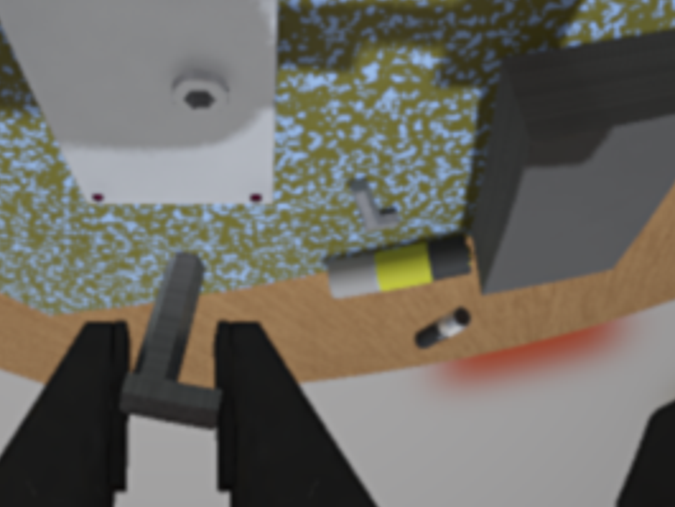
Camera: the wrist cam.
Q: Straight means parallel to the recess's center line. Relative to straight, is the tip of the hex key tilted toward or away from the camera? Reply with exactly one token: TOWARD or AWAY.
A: AWAY
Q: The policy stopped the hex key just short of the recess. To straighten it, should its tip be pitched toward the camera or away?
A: Its tip should be pitched toward the camera.
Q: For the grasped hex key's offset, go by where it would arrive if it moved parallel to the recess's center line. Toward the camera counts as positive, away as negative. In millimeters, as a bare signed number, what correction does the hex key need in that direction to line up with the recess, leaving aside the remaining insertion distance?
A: -7
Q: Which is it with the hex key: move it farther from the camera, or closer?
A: Move it farther from the camera, 7 mm.
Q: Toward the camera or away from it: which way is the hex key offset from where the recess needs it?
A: Toward
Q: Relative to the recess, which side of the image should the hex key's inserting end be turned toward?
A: Left
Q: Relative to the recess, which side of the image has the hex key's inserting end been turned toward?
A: Right
